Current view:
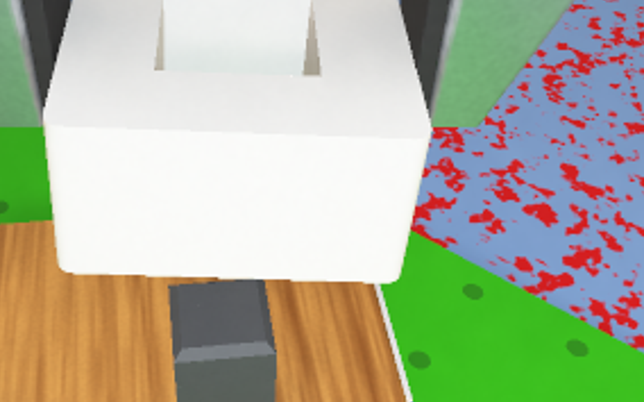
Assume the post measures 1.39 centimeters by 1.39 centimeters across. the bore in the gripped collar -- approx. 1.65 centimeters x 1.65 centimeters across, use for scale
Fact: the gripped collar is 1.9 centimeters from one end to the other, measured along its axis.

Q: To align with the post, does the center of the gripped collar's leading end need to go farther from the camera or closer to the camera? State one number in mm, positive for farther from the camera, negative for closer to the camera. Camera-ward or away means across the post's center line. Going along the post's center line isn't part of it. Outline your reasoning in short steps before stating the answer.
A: Leading end at (230,170), post at (220,312)
Gap along the axis ≈ 27.6 mm
Pushed straight on, it lands at (233,321)
Its miss has a component of 9.4 px closer to the camera
Scale that way ≈ 5.62 px/mm
Offset = 9.4 / 5.62 = 1.7 mm
Answer: 1.7
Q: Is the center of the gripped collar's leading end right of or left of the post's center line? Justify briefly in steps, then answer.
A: Leading end at (230,170), post at (220,312)
Gap along the axis ≈ 27.6 mm
Pushed straight on, it lands at (233,321)
Its miss has a component of 12.4 px right
Scale that way ≈ 7.25 px/mm
Offset = 12.4 / 7.25 = 1.7 mm
Answer: Right
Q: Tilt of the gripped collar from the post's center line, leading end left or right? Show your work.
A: Leading end at (230,170)
10 mm back along its center line: (234,100)
If it were straight, that would be at (229,102)
The difference has a component of 5.0 px right
At about 9.0 px/mm, that's 5.0 / 9.0 = 0.6 mm
Its tail end leans asin(0.6 / 10) = 3° that way, so its leading end points left
Answer: Left
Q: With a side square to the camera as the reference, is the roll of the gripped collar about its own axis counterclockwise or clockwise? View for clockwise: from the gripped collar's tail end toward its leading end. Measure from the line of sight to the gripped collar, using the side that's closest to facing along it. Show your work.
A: Across its leading end, its midline runs from (77,165) to (382,175)
Square to the camera, that would run from (77,162) to (382,178)
So it's rolled about 2° counterclockwise
Answer: Counterclockwise
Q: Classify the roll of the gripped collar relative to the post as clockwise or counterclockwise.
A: Clockwise
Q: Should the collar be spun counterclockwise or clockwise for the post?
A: Counterclockwise
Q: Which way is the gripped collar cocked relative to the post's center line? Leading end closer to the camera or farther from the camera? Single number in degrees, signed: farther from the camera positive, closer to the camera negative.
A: -2
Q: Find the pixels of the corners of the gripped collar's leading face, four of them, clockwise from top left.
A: (94,79), (366,89), (402,285), (55,274)
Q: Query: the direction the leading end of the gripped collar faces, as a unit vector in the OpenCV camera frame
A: [-0.05, 0.76, 0.64]
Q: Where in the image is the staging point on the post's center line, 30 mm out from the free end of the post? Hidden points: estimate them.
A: (215,146)
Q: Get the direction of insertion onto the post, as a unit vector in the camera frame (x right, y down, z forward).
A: [0.01, 0.74, 0.68]
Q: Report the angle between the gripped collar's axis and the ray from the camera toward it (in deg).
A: 51
